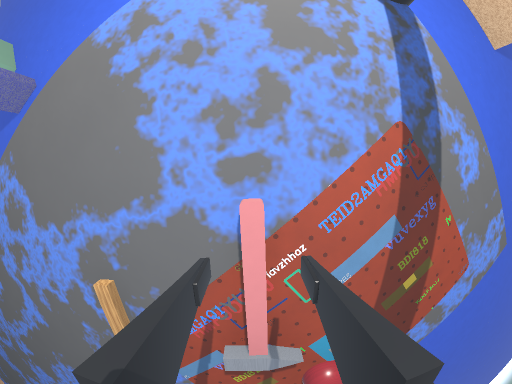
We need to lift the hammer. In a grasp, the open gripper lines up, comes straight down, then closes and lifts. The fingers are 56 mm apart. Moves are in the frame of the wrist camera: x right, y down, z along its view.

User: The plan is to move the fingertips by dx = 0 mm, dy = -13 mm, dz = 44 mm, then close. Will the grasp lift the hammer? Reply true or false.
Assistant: false

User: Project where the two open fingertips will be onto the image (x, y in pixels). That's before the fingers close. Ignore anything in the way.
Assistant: [221, 233] and [291, 232]

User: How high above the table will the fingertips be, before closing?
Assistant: 19 mm

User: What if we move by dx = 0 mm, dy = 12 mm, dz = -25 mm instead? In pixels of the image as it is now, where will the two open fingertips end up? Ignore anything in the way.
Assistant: [202, 302] and [308, 300]

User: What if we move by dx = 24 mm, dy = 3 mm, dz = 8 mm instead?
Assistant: [249, 268] and [332, 263]

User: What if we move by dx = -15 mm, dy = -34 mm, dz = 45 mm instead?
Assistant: [201, 207] and [272, 206]

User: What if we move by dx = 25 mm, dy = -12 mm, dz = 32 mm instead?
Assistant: [251, 239] and [325, 236]

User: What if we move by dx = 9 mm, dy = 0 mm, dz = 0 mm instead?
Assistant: [225, 267] and [315, 264]

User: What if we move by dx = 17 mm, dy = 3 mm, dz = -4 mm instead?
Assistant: [236, 274] and [327, 270]

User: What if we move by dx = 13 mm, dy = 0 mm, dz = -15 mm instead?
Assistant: [229, 276] and [328, 271]
